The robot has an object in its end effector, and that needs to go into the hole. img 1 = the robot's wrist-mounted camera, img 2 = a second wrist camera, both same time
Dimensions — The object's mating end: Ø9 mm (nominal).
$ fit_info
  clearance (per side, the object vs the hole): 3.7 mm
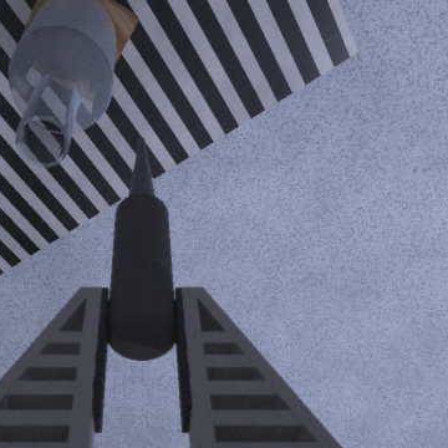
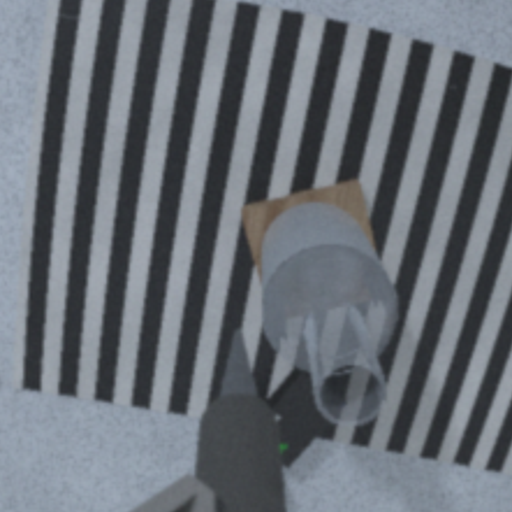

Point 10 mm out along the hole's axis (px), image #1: (38, 154)
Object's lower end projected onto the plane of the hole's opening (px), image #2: (240, 316)
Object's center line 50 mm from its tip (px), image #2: (238, 431)
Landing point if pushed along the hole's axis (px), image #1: (141, 126)
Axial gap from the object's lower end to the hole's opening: 11.7 mm
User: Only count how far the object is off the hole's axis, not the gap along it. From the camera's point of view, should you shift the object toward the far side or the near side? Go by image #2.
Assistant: The far side
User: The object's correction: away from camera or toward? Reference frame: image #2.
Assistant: Away from the camera.
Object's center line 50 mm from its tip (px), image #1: (141, 218)
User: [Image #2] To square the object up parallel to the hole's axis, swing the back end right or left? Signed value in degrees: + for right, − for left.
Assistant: -2
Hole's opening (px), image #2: (351, 393)
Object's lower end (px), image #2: (238, 332)
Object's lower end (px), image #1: (141, 139)
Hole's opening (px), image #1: (42, 142)
